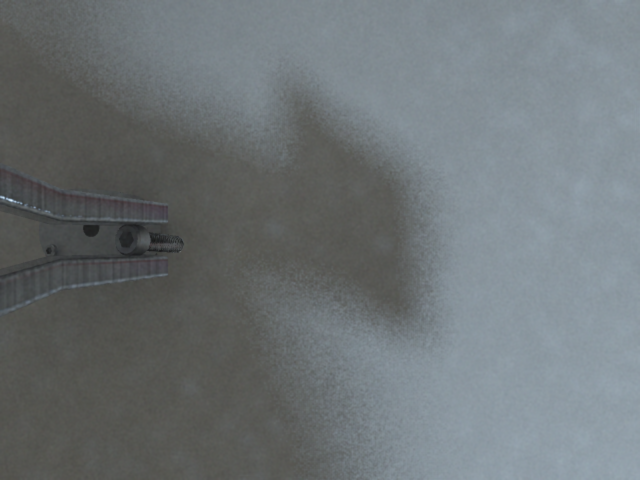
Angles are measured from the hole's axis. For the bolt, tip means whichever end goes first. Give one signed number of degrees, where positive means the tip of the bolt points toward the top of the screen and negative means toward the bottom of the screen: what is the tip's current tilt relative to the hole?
-2

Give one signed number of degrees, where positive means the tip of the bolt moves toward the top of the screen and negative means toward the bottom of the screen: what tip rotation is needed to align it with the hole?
2

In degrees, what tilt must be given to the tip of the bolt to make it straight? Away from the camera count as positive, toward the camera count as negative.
+7°

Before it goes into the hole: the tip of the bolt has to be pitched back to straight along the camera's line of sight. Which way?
Away from the lens

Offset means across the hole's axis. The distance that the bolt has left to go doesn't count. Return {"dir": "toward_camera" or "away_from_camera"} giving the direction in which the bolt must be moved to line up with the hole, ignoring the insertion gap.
{"dir": "away_from_camera"}

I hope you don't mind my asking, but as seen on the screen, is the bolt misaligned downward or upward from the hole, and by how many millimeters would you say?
Downward, 3 mm

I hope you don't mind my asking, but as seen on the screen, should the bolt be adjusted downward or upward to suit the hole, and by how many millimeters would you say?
Upward, 3 mm

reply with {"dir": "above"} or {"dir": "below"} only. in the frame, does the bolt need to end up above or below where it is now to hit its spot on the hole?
{"dir": "above"}
